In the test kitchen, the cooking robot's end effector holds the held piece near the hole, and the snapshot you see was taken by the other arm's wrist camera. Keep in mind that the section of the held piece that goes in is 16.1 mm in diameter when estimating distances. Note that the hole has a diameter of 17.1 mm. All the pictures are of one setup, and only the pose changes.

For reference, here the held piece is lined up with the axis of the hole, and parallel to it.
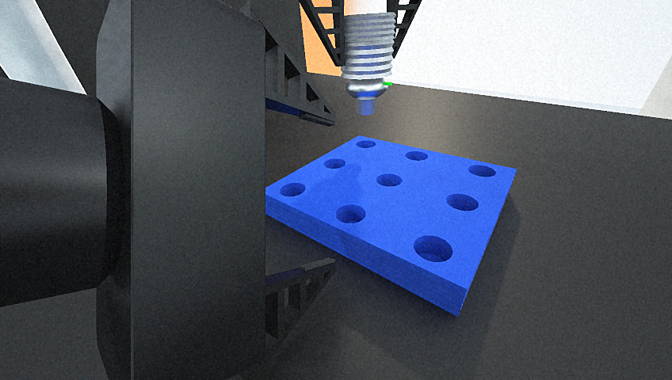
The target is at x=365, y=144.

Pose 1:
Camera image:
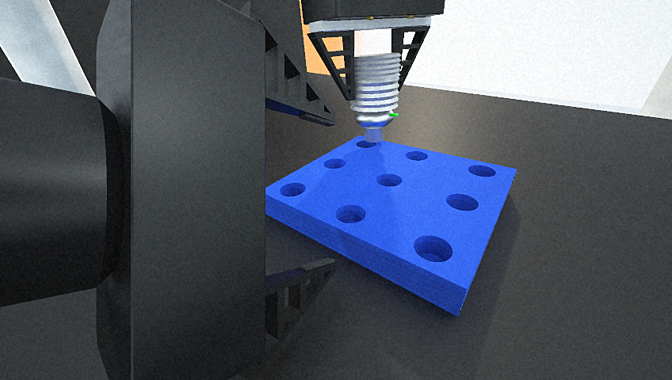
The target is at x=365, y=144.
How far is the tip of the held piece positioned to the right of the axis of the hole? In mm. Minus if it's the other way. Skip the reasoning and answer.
6.8
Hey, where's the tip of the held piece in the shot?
x=373, y=139

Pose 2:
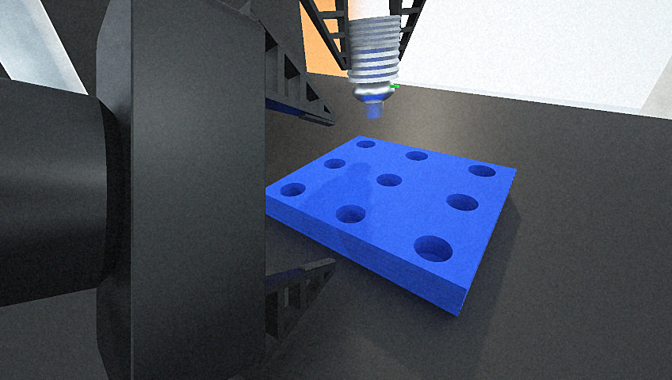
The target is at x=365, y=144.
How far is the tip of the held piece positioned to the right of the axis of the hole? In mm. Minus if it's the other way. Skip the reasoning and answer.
6.0
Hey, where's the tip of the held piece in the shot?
x=373, y=115

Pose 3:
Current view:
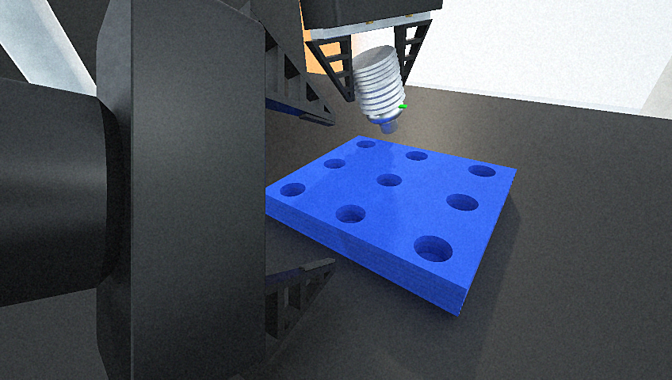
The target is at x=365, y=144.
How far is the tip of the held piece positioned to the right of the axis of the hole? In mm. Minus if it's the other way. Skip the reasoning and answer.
20.8
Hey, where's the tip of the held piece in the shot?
x=389, y=129

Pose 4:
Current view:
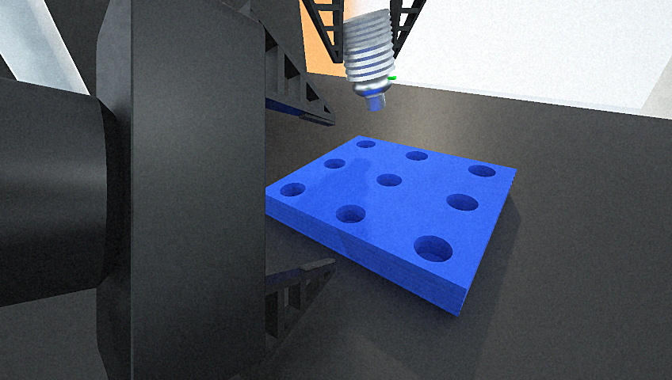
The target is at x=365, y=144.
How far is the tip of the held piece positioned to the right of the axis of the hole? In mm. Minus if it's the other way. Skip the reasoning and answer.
8.4
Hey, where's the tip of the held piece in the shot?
x=376, y=107

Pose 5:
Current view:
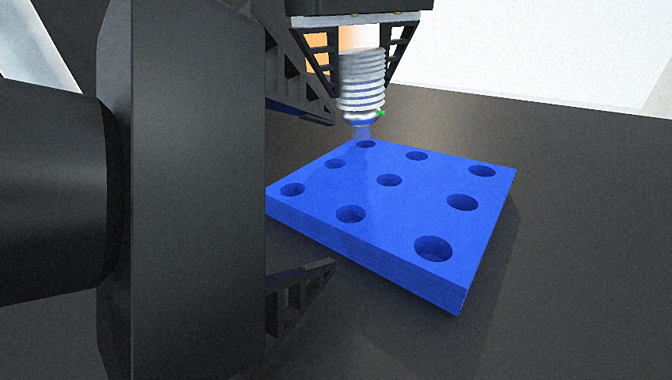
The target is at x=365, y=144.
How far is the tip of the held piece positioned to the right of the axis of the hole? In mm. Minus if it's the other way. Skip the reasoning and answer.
-3.4
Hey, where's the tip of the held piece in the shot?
x=362, y=136

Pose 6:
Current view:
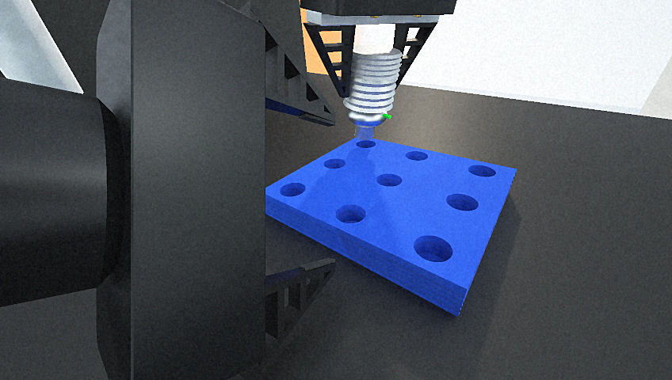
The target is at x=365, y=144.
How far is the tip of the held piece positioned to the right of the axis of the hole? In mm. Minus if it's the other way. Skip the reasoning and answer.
-1.7
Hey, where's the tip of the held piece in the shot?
x=364, y=136

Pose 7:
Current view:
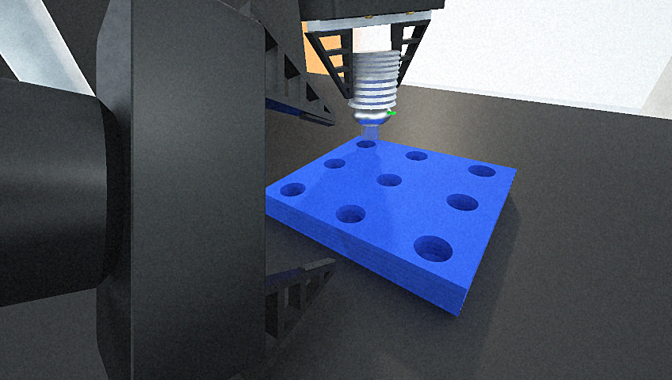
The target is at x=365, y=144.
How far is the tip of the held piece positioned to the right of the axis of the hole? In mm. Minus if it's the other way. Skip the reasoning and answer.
4.0
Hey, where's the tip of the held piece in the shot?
x=370, y=137
